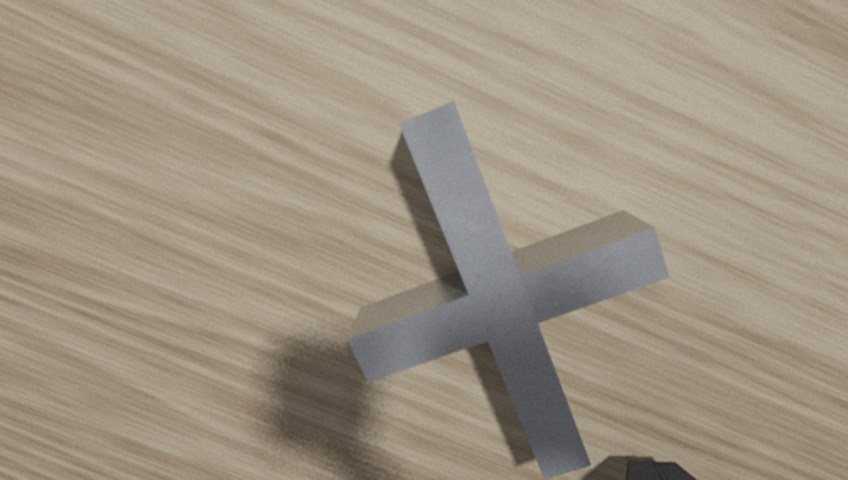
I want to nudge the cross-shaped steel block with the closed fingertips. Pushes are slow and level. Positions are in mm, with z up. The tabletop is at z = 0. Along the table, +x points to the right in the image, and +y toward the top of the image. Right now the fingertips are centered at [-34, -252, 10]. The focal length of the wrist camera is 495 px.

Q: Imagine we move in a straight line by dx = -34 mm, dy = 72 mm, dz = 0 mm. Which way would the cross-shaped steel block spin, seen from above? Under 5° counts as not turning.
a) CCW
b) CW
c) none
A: a
